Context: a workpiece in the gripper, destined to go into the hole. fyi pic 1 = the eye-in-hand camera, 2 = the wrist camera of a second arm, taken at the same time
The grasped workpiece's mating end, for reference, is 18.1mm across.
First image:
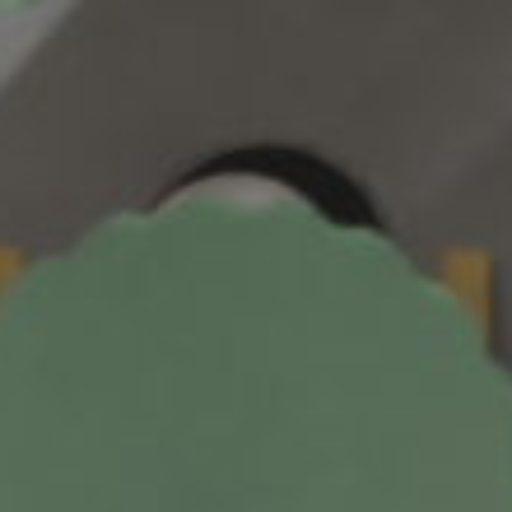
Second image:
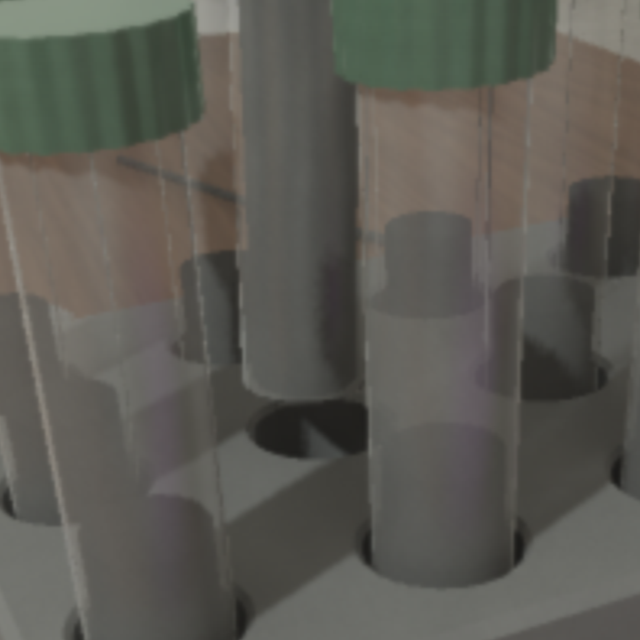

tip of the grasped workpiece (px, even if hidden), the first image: [236, 282]
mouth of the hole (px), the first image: [266, 267]
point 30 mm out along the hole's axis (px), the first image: [250, 324]
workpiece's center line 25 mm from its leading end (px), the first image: [235, 307]
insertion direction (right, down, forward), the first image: [-0.02, -0.01, 1.00]
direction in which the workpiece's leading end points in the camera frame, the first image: [-0.07, 0.06, 1.00]
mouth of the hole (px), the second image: [321, 423]
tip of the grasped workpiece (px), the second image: [304, 385]
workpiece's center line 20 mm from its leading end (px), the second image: [302, 248]
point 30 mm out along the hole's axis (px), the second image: [310, 224]
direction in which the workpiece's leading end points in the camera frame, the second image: [0.01, 0.86, 0.51]
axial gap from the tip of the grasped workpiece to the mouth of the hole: 7 mm
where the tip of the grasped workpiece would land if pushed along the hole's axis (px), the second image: [307, 426]
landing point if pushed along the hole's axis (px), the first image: [240, 272]
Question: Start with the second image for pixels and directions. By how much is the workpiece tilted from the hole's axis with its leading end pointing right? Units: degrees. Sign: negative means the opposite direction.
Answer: -3
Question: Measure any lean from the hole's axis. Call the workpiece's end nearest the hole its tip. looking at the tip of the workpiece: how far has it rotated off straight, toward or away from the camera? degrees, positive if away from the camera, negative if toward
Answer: -4°
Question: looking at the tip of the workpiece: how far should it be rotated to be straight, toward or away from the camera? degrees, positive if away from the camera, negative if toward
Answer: +4°
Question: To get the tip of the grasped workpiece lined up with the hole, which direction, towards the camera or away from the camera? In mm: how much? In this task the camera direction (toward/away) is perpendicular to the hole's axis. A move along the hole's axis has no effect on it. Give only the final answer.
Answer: 0 mm
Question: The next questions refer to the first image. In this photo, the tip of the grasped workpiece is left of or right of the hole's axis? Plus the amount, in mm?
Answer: 2 mm left
